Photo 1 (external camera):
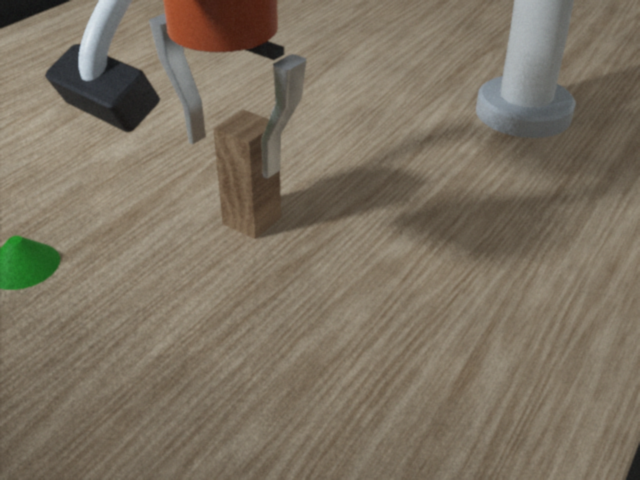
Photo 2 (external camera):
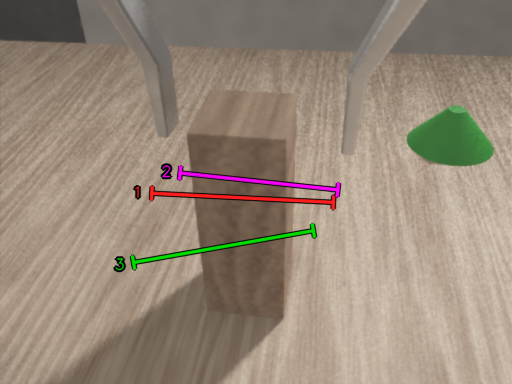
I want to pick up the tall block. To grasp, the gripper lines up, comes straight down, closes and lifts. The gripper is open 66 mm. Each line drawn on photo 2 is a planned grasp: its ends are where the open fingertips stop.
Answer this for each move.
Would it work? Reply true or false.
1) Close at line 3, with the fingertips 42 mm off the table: false
